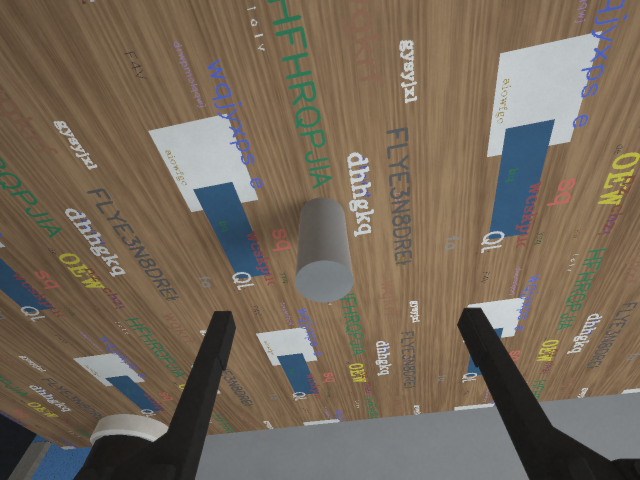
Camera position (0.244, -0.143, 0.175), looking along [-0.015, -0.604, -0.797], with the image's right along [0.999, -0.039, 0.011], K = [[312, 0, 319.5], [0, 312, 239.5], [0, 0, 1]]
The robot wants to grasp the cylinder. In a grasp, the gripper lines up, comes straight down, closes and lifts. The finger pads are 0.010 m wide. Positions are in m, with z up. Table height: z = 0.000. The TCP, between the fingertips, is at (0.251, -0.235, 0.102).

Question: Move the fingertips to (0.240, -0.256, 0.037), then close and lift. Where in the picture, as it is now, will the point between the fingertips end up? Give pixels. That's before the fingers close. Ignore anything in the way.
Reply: (319, 251)

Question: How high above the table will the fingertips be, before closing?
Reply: 0.037 m

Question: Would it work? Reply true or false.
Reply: true

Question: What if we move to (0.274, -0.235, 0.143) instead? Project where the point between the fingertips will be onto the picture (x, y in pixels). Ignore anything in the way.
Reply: (450, 442)

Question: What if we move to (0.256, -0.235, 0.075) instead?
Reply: (353, 268)

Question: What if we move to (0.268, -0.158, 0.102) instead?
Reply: (431, 89)

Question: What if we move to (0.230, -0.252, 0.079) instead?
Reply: (296, 304)
